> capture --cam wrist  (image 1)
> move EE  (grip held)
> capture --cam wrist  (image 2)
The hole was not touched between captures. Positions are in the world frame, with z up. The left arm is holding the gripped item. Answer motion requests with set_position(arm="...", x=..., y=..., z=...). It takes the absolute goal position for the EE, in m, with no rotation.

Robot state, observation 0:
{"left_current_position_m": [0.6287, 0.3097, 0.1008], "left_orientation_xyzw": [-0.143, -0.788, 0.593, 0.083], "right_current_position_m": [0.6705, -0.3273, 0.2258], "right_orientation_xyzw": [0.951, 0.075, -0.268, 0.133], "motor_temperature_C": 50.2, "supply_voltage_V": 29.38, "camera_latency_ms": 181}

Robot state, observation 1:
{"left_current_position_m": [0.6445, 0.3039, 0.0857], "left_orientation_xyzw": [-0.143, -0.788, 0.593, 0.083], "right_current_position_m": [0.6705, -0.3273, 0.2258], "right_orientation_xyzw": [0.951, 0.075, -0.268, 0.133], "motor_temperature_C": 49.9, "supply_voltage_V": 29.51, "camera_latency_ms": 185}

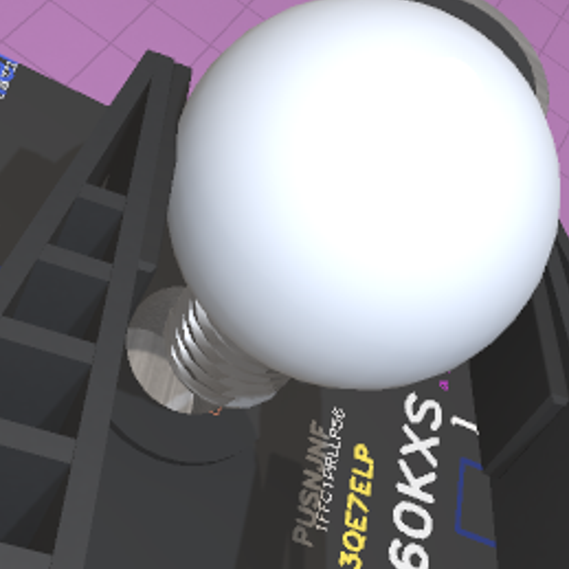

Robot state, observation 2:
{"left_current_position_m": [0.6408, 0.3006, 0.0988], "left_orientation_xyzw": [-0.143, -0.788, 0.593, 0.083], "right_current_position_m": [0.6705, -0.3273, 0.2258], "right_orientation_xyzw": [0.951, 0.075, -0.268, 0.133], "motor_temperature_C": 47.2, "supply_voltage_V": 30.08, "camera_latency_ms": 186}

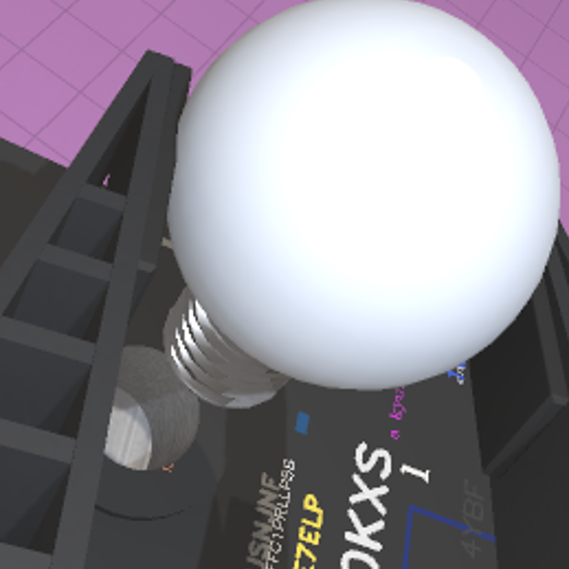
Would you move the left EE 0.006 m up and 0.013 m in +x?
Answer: set_position(arm="left", x=0.6538, y=0.3006, z=0.1048)
